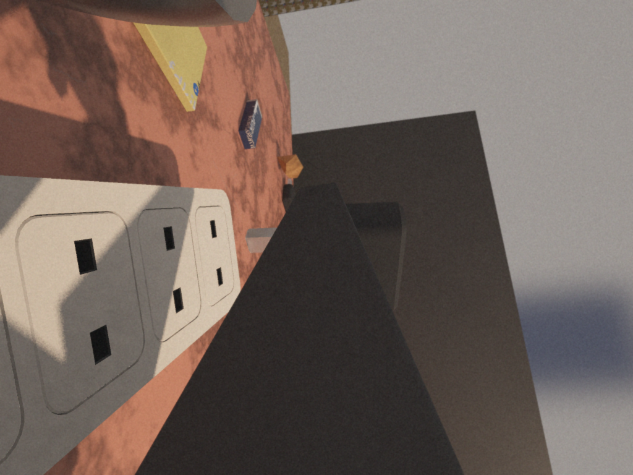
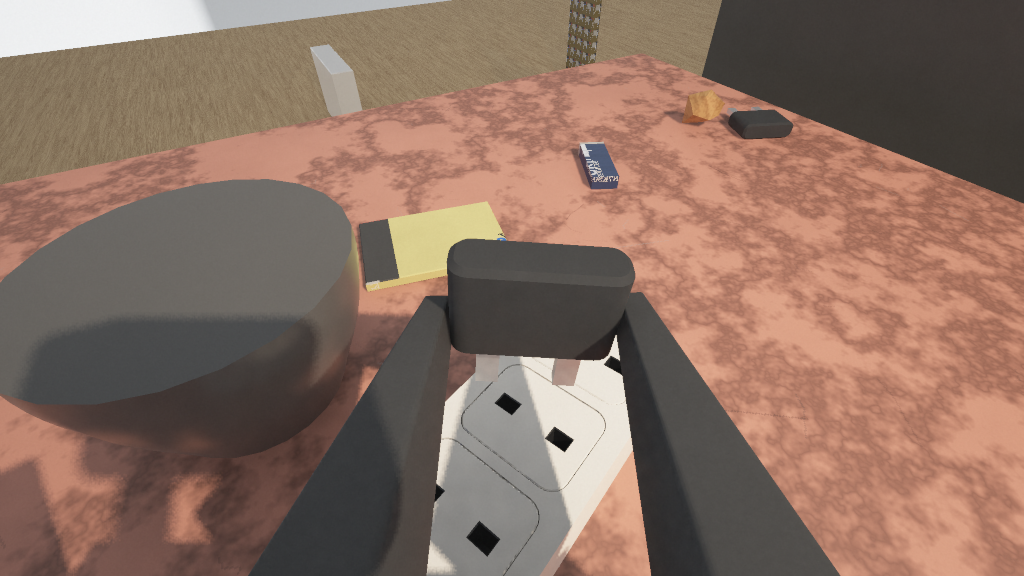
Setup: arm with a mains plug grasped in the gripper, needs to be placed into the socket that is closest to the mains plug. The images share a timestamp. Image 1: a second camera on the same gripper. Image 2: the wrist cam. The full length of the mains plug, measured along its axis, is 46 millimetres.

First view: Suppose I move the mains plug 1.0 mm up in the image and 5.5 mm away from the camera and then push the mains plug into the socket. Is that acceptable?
Not yet. Tilt the mains plug's tail end 3° up in the image and 3° toward the camera, pivoting on its tip. Roll it 37° clockwise, as seen from its tail end. Then make that move, and push it straight in.
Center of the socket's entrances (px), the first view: (173, 269)
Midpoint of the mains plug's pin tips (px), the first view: (255, 265)
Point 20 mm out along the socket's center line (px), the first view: (228, 264)
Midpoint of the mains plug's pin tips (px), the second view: (524, 378)
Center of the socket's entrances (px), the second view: (532, 420)
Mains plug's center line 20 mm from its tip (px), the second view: (531, 333)
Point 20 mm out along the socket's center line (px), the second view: (534, 387)
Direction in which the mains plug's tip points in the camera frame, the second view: [-0.06, 0.72, 0.69]
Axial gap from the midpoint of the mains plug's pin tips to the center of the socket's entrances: 31.0 mm
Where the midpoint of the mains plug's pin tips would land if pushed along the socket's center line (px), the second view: (523, 432)
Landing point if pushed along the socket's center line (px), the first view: (165, 273)
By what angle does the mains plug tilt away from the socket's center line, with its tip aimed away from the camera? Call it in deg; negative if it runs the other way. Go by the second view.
0
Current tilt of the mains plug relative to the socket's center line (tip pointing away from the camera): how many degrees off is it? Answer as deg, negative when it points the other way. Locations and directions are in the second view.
0
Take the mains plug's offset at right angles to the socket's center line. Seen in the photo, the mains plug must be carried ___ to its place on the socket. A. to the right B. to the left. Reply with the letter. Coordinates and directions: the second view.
A
